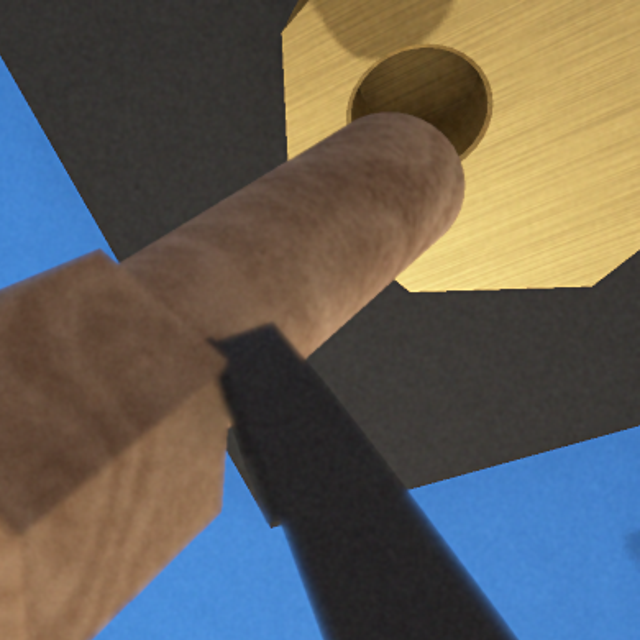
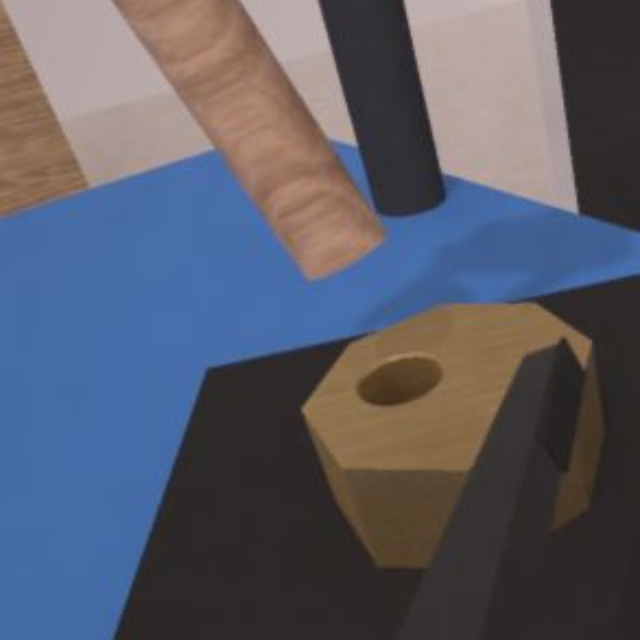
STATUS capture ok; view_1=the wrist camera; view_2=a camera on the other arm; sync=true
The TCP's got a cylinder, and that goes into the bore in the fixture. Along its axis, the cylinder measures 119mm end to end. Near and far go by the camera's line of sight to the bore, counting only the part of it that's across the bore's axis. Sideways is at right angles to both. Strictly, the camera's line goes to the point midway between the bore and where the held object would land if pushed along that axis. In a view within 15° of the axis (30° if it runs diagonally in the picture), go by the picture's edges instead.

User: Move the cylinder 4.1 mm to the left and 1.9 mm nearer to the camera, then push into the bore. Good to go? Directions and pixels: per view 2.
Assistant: Not yet. That move goes the wrong way. Tilt the cylinder's back end 16° to the right and 12° nearer to the camera, pivoting on its tip. Shift the cylinder 4.1 mm to the right and 1.9 mm nearer to the camera. Then guide it straight in.
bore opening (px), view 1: (417, 112)
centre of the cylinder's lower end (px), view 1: (387, 185)
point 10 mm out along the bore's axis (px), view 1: (417, 127)
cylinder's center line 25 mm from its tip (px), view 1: (322, 233)
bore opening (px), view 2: (400, 378)
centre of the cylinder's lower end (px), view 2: (347, 255)
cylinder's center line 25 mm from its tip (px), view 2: (293, 173)
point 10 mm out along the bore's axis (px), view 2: (392, 350)
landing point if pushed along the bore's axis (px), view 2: (386, 379)
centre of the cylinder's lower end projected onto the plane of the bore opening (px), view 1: (392, 117)

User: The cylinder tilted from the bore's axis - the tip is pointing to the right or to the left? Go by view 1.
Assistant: right
